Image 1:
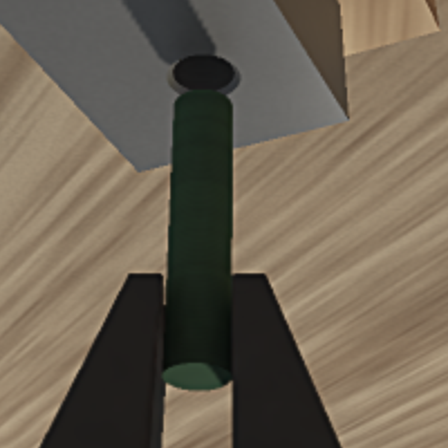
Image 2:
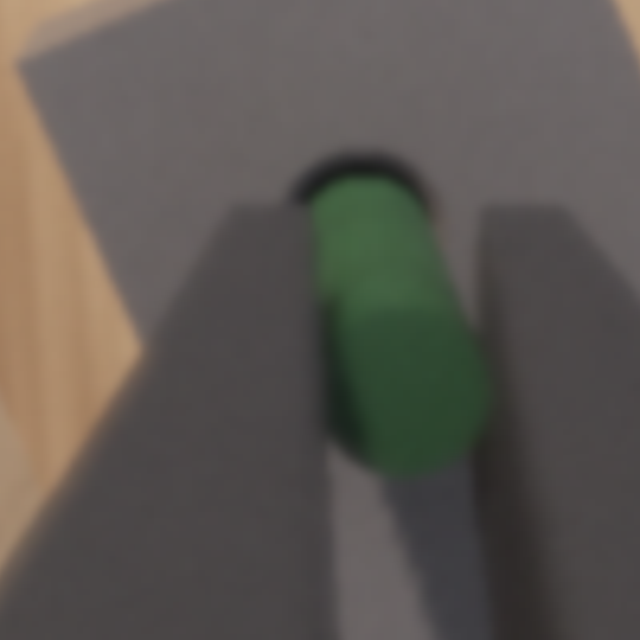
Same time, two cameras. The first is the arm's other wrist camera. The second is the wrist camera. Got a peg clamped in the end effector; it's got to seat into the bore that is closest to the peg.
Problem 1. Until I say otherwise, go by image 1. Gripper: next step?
It's lined up and straight, so push it straight in.
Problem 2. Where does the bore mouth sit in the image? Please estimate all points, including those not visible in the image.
(203, 77)
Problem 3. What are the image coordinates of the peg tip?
(203, 106)
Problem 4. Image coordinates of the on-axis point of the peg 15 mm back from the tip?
(200, 235)
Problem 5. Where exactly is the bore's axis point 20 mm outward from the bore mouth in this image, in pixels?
(200, 247)
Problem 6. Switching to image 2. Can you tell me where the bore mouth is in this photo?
(362, 233)
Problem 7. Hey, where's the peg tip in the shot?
(365, 246)
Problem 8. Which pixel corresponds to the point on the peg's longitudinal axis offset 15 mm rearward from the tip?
(382, 313)
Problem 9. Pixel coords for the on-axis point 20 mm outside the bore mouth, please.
(383, 322)
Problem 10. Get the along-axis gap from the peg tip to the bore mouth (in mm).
3.7
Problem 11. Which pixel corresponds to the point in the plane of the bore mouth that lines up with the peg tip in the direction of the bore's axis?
(361, 231)
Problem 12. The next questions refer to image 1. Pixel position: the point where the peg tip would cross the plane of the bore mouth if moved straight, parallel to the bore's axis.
(203, 78)
